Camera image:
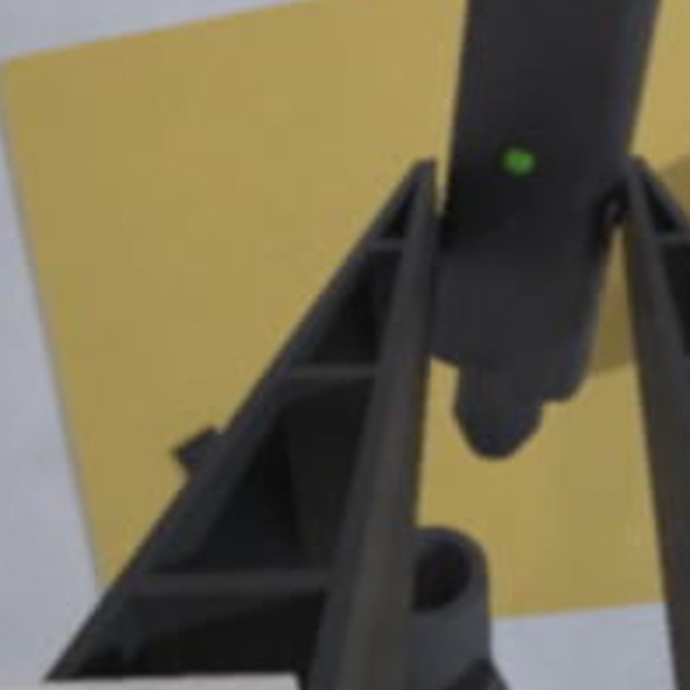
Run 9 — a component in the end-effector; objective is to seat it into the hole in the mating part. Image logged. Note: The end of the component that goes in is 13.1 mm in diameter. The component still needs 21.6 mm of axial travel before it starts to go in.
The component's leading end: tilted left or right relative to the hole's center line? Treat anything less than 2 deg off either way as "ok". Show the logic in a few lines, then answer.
Leading end at (492, 442)
50 mm back along its center line: (541, 134)
If it were straight, that would be at (480, 132)
The difference has a component of 60.6 px right
At about 7.96 px/mm, that's 60.6 / 7.96 = 7.6 mm
Its rear end leans asin(7.6 / 50) = 9° that way, so its leading end points left
Final answer: left
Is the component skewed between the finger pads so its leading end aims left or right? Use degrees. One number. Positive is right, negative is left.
-9
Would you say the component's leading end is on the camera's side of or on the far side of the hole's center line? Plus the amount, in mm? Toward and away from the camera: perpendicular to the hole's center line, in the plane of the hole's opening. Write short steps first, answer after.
Leading end at (492, 442), hole at (423, 573)
Gap along the axis ≈ 21.6 mm
Pushed straight in, it lands at (497, 551)
Its miss has a component of 14.1 px away from the camera
Scale that way ≈ 5.04 px/mm
Offset = 14.1 / 5.04 = 2.8 mm
Final answer: far side, 2.8 mm
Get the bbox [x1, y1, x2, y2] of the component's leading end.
[466, 424, 519, 461]
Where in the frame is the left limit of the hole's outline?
(373, 578)
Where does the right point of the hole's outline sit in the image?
(473, 568)
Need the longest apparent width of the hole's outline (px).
101 px
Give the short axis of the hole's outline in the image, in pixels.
76 px
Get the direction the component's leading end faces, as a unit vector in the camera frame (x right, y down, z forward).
[-0.15, 0.88, 0.44]
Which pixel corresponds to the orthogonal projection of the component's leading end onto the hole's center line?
(414, 462)
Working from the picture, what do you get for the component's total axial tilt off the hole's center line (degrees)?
9 deg
